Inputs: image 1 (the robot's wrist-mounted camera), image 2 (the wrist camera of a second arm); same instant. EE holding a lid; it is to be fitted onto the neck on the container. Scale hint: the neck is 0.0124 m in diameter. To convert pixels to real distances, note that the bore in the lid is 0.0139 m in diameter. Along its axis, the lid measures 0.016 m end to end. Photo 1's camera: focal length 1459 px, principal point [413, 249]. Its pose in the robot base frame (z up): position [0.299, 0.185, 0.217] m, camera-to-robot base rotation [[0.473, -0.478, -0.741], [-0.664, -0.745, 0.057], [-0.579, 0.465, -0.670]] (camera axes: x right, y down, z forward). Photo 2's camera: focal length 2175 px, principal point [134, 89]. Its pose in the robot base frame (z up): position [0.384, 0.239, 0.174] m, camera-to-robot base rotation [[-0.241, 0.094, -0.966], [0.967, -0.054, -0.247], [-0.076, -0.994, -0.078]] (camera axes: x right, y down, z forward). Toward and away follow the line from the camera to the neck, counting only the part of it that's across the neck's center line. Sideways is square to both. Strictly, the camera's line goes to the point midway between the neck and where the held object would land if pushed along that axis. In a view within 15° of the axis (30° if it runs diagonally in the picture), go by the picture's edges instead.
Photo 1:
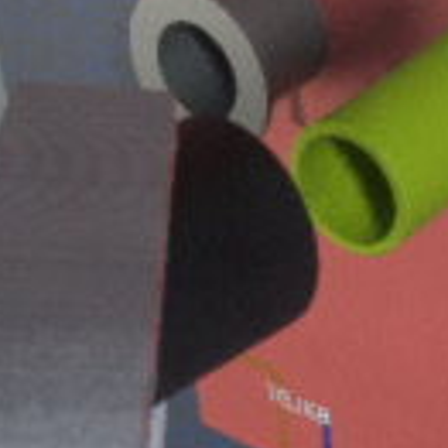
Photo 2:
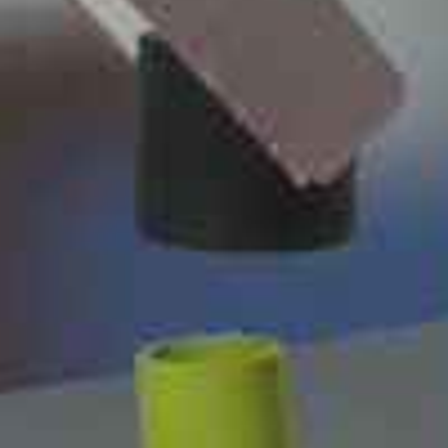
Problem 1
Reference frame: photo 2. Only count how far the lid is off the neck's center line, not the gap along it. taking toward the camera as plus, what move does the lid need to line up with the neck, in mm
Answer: +1.0 mm
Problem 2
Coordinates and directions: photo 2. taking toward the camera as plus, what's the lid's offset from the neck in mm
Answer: -1.0 mm
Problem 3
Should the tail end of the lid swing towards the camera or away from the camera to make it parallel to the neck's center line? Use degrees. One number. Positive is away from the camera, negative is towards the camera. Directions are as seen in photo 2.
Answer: 2
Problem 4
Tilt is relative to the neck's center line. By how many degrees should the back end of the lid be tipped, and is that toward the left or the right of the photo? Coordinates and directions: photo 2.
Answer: 5°, toward the left.
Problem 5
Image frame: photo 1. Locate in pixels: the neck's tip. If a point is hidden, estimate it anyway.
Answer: [346, 191]
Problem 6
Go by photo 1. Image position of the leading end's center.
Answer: [236, 222]
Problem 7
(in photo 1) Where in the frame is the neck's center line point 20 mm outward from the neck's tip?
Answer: [178, 311]
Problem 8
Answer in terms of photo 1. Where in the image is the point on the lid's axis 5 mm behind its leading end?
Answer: [189, 246]
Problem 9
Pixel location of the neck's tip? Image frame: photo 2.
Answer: [208, 349]
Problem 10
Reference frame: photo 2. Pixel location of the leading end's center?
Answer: [244, 233]
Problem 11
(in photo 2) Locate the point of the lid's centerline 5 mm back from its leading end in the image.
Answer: [245, 174]
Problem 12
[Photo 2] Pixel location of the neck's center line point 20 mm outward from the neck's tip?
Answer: [190, 109]
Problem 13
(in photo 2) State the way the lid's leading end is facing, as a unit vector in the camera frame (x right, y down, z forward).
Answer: [-0.02, 0.99, 0.11]
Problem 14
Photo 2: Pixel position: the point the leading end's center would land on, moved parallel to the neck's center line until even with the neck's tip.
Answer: [252, 343]
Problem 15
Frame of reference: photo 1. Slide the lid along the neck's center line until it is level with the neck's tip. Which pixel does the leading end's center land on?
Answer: [310, 171]
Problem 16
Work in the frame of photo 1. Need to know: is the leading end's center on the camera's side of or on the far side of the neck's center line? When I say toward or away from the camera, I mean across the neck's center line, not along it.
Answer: far side
